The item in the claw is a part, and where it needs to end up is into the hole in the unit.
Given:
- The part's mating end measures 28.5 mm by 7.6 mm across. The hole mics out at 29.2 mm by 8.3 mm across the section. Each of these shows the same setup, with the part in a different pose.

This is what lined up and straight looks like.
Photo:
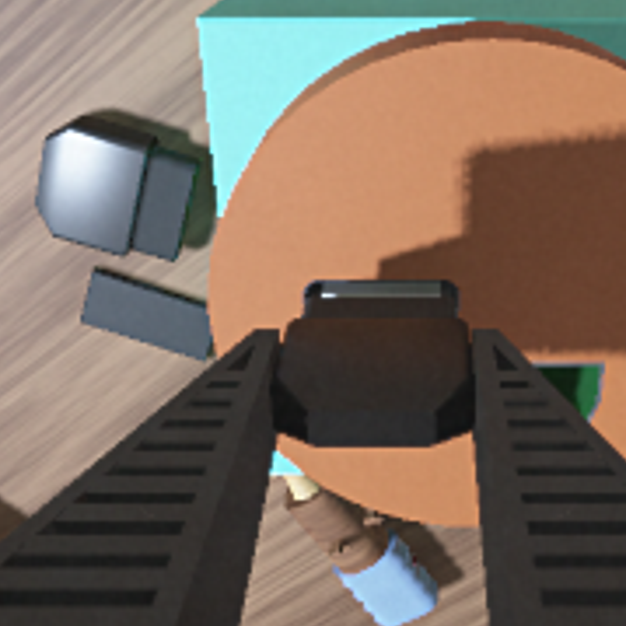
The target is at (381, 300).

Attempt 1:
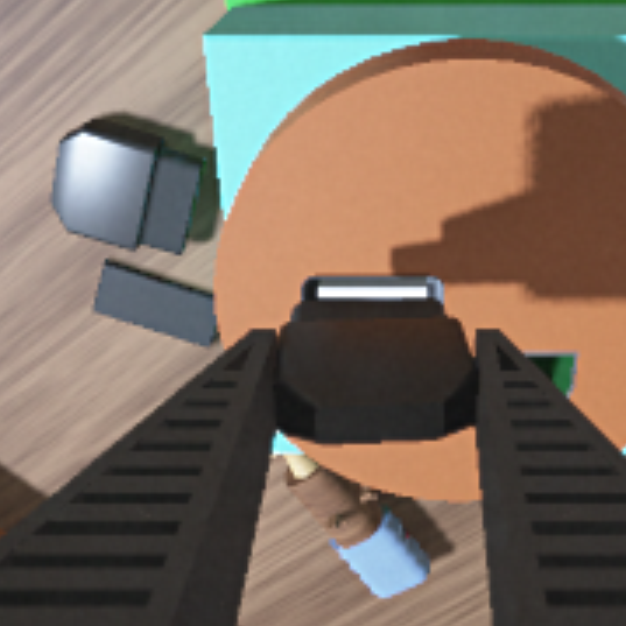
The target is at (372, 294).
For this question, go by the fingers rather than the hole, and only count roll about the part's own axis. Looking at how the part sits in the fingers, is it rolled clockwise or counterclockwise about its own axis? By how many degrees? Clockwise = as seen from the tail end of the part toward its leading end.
clockwise, 0.9°
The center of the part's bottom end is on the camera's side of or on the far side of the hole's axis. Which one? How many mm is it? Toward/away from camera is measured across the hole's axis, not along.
camera's side, 5.5 mm
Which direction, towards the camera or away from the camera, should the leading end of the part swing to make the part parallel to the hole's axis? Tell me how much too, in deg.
towards, 4.6°

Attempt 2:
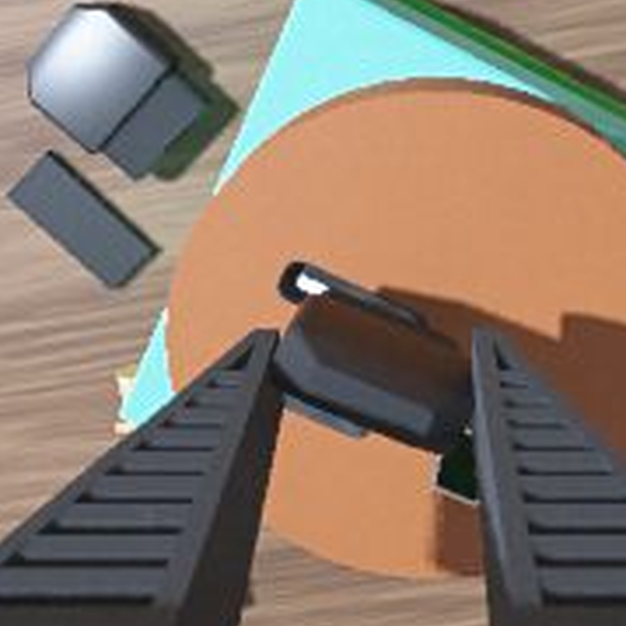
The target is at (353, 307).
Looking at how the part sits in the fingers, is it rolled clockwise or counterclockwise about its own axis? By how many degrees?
clockwise, 23.1°
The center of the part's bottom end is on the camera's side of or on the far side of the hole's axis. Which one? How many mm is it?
far side, 2.1 mm
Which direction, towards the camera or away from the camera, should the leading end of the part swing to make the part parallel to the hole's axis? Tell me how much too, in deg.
towards, 6.9°

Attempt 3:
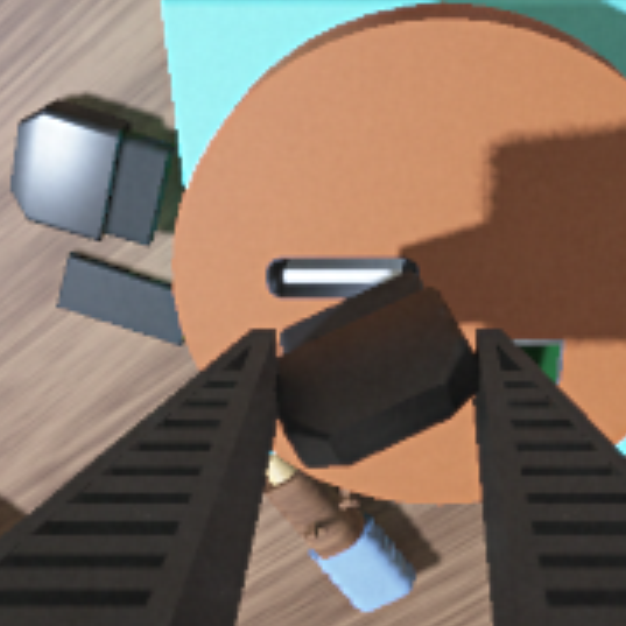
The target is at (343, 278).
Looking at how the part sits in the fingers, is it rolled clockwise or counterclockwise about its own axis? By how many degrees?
counterclockwise, 21.5°
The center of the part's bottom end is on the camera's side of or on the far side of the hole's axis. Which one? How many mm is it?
far side, 2.4 mm
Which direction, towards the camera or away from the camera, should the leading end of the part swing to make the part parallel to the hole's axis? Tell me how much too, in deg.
towards, 3.2°

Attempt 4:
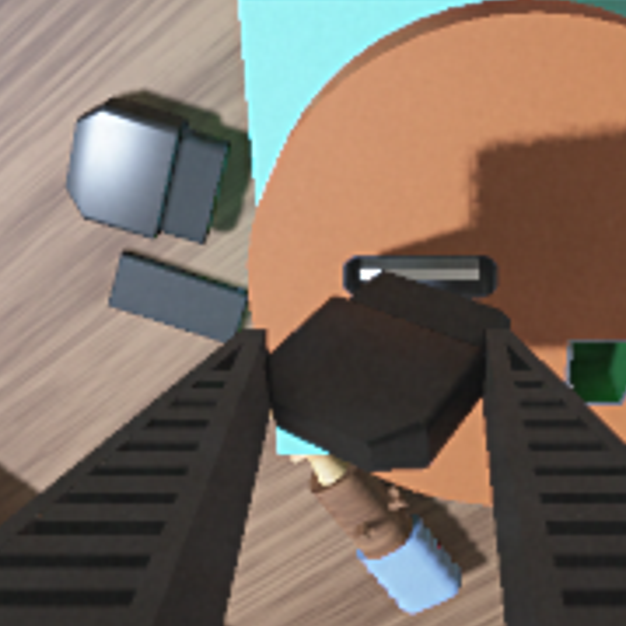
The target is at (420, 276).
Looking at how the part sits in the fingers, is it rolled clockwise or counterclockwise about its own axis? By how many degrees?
counterclockwise, 3.8°
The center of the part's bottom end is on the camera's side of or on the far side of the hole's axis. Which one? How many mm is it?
far side, 0.5 mm
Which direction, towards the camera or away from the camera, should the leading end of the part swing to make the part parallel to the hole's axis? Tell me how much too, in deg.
away, 11.8°

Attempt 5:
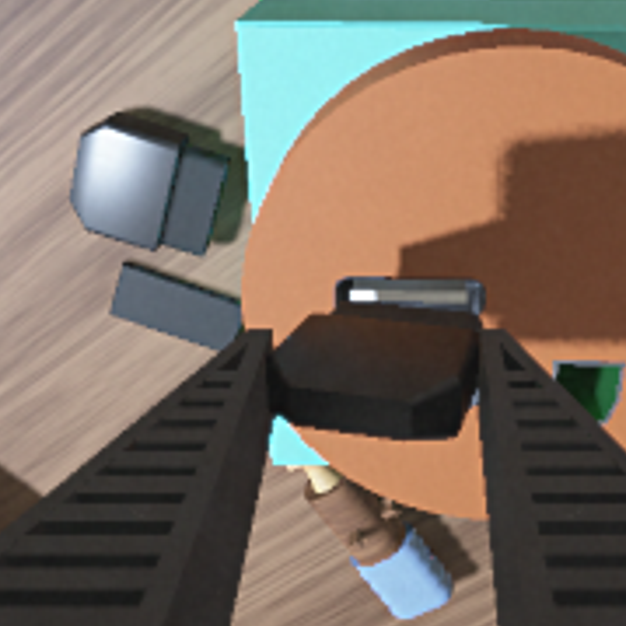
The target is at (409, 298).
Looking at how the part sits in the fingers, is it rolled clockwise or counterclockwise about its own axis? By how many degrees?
clockwise, 1.0°
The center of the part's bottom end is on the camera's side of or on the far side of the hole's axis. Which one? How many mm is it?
far side, 0.3 mm
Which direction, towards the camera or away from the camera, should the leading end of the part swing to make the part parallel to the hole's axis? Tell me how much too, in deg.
towards, 6.9°

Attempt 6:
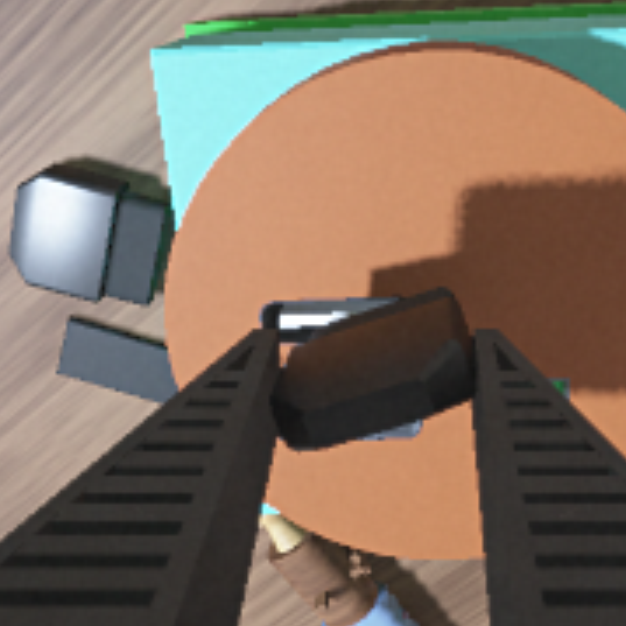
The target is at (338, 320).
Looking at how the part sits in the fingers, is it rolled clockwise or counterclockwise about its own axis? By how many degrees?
counterclockwise, 19.5°
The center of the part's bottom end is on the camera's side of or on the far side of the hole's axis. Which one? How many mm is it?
camera's side, 1.7 mm
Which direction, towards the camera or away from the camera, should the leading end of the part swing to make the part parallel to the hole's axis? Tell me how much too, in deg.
towards, 1.8°

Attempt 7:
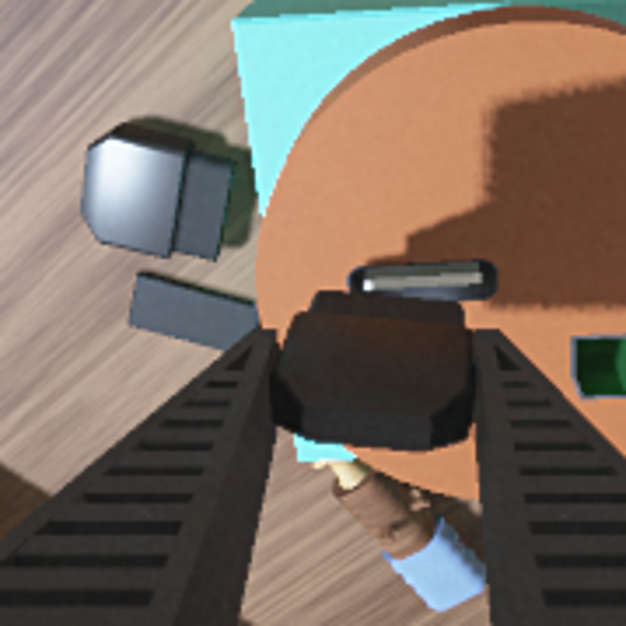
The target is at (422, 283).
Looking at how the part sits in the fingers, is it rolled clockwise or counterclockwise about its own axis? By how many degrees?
clockwise, 4.1°
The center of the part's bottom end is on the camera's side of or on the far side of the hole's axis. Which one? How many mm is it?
far side, 0.7 mm
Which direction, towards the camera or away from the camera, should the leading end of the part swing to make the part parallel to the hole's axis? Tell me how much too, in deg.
away, 0.3°
